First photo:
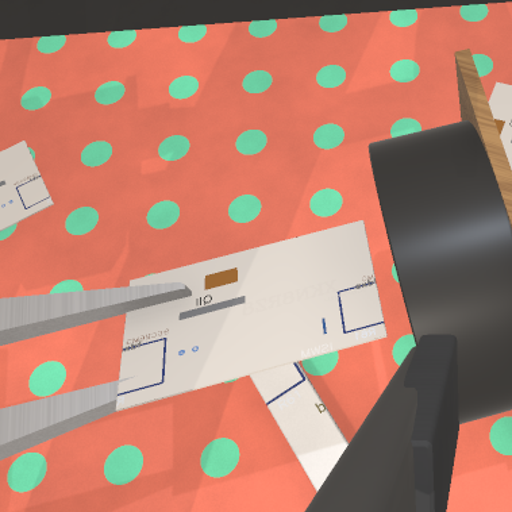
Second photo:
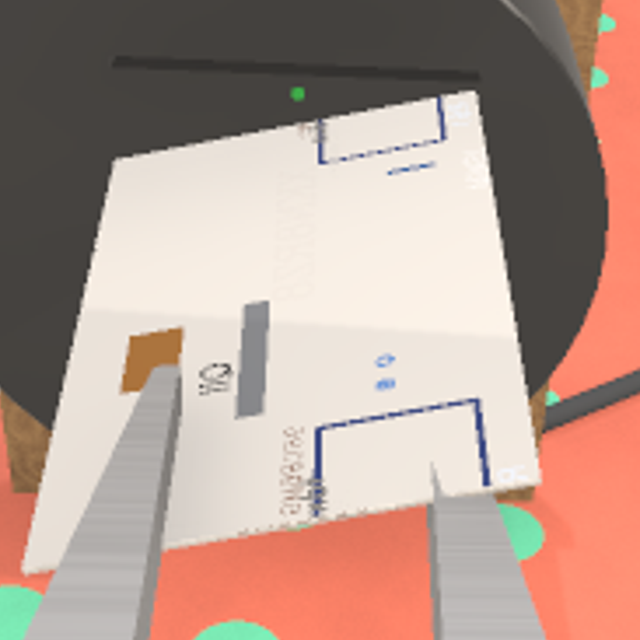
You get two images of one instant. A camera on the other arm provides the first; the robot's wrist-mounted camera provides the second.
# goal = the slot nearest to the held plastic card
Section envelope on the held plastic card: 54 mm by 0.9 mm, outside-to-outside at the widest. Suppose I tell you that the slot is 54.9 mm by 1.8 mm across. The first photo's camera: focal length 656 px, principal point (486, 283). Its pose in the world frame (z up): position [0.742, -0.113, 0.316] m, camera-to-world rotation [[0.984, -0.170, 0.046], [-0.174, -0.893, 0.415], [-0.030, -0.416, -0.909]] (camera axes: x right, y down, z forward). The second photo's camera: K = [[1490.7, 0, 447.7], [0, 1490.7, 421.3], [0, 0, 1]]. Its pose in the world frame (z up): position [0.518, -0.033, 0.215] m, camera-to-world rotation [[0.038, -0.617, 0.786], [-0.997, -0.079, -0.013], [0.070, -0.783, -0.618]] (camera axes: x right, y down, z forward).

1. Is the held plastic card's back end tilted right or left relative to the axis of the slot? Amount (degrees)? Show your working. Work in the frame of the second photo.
Tip at (294, 127)
50 mm back along its center line: (287, 324)
If it were straight, that would be at (282, 321)
The difference has a component of 4.6 px right
At about 8.38 px/mm, that's 4.6 / 8.38 = 0.5 mm
Its back end leans asin(0.5 / 50) = 1° that way, so its tip points left
=> Right, 1°
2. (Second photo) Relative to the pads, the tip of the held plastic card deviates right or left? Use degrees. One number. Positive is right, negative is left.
-1
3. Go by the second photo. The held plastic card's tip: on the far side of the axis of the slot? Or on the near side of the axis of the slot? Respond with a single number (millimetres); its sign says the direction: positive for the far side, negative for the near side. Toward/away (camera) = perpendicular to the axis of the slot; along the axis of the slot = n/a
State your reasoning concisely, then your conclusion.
The second photo: tip at (294, 127), slot at (298, 69)
The first photo: tip at (374, 274), slot at (397, 261)
Let g be the gap along the axis, d the offset away from the second photo's camera, and s the offset to the right in the second photo
s ≈ 0.0 mm
In the second photo it looks 8.2 mm out along the axis: 0.43 g + 0.9 d = 8.2
In the first photo it looks 8.5 mm out along the axis: 1.0 g - 0.04 d + 0.02 s = 8.5
Solving: g = 8.7 mm, d = 5.0 mm
=> 5.0
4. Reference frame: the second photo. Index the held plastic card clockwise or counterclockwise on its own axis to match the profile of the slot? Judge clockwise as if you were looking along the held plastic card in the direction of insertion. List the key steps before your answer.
Across its tip, its midline runs from (125, 160) to (466, 94)
Matched to the slot, that would run from (116, 121) to (468, 133)
So it's rolled about 14° counterclockwise
=> Clockwise
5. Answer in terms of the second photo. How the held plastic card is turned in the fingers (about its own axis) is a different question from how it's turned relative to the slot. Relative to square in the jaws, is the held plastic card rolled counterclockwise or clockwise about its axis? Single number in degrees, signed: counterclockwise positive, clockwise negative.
14
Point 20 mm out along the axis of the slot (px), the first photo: (339, 276)
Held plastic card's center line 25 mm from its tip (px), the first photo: (303, 293)
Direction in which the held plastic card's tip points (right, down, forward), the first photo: [0.96, -0.26, 0.08]
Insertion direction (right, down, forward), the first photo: [0.96, -0.25, 0.08]
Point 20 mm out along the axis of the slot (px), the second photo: (294, 132)
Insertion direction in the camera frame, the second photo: [-0.05, -0.62, 0.78]
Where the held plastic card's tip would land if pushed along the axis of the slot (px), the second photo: (296, 100)
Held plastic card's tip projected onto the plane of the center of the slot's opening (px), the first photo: (399, 267)
